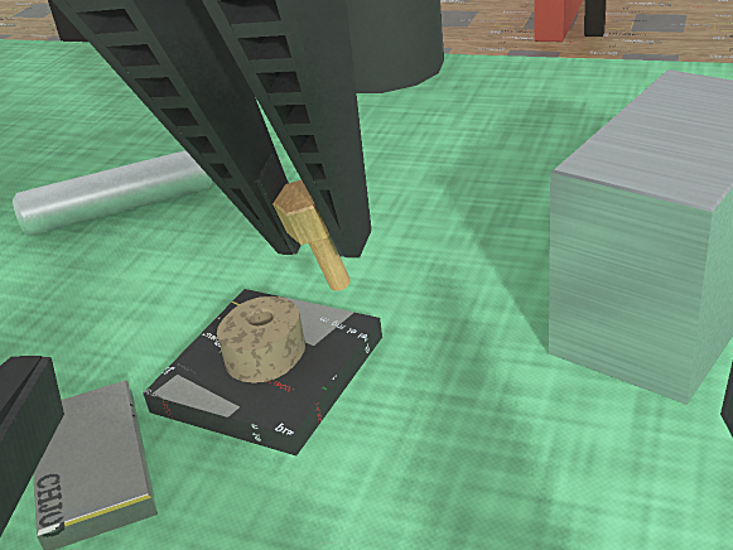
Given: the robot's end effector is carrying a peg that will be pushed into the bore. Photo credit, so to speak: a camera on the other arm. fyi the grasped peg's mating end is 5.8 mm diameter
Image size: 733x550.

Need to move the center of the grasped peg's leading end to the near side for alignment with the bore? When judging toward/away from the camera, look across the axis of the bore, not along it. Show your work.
Tip at [339, 282], bore at [260, 317]
Gap along the axis ≈ 10.3 mm
Pushed straight in, it lands at [344, 314]
Its miss has a component of 12.9 px to the near side
Scale that way ≈ 2.21 px/mm
Offset = 12.9 / 2.21 = 5.8 mm
=> no
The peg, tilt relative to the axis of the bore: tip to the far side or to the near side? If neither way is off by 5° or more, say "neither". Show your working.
If it were straight, the peg would be seen about 56° from end-on
It's seen about 47° from end-on
Its rear end leans 56 - 47 = 9° to the near side, so its tip points to the far side
=> far side
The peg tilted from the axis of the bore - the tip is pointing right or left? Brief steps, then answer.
Tip at [339, 282]
30 mm back along its center line: [300, 198]
If it were straight, that would be at [323, 180]
The difference has a component of 26.7 px left
At about 4.22 px/mm, that's 26.7 / 4.22 = 6.3 mm
Its rear end leans asin(6.3 / 30) = 12° that way, so its tip points right
=> right
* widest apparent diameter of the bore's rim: 24 px
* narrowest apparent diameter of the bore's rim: 14 px
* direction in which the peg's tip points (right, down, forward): [0.27, 0.66, 0.70]
